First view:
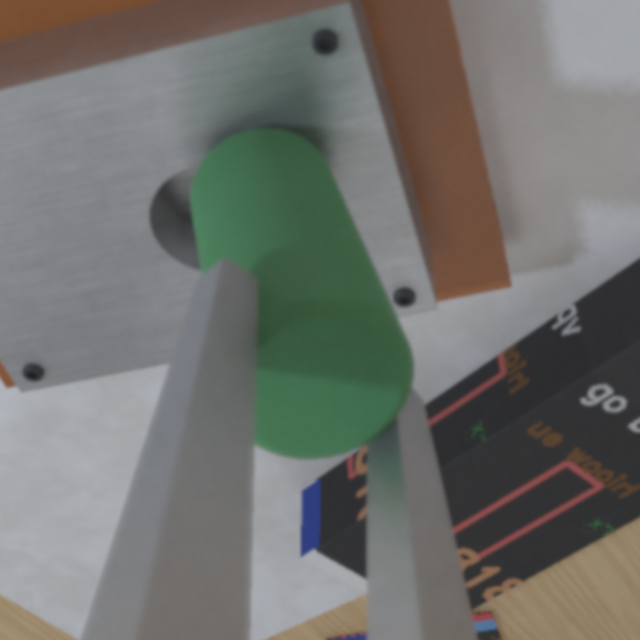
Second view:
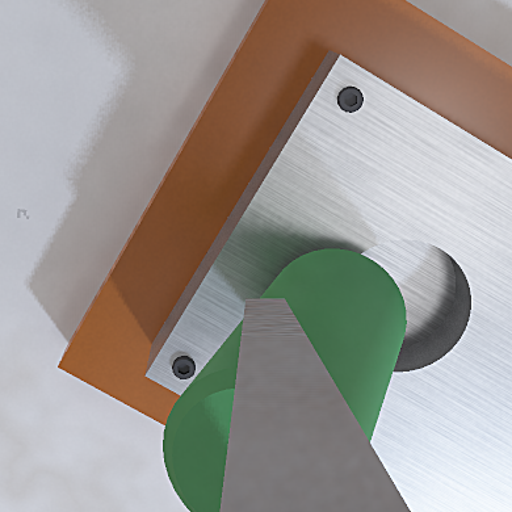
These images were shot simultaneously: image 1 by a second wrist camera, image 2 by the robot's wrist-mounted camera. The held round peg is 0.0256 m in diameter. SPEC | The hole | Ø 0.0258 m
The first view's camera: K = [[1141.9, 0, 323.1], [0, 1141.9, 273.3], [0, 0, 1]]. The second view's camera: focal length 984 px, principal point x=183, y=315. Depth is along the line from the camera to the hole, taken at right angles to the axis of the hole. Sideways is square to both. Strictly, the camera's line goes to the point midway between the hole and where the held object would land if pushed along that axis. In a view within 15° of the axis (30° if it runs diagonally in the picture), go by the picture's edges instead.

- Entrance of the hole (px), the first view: x=219, y=221
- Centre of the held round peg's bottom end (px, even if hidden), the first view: x=261, y=191
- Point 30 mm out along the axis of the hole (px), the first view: x=206, y=333
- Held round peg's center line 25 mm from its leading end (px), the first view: x=281, y=256
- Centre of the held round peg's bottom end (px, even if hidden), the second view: x=336, y=313
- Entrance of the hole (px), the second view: x=401, y=307
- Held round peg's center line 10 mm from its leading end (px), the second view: x=327, y=331
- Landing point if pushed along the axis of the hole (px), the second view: x=335, y=308
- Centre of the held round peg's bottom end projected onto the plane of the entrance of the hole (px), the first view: x=262, y=181

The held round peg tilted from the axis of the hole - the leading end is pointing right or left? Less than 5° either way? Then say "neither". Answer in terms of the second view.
Right

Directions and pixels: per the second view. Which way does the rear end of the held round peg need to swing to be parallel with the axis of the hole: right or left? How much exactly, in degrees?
15° right
